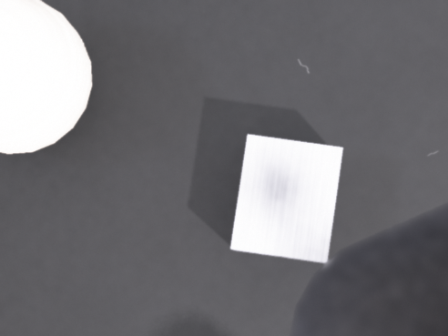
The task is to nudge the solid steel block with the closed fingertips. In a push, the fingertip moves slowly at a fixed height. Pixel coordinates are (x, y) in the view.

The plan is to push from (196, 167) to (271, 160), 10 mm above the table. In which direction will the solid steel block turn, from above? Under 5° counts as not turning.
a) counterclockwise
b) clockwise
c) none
b
